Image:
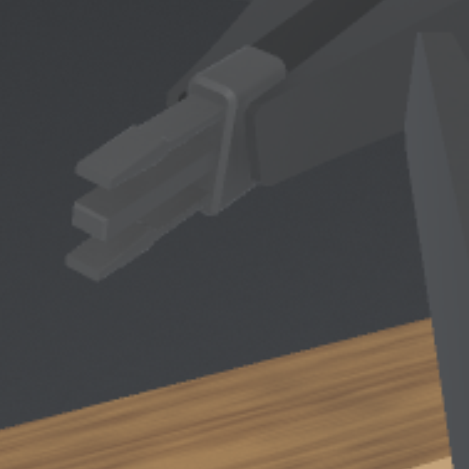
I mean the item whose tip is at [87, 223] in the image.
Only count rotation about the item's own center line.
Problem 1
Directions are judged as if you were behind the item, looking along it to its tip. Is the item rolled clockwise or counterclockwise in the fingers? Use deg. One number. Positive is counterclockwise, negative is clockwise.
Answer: 16.7
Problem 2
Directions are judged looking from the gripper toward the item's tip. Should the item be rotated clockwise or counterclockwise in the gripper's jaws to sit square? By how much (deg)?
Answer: 16.7° clockwise
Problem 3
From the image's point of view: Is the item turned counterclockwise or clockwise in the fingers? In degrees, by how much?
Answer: 16.7° clockwise
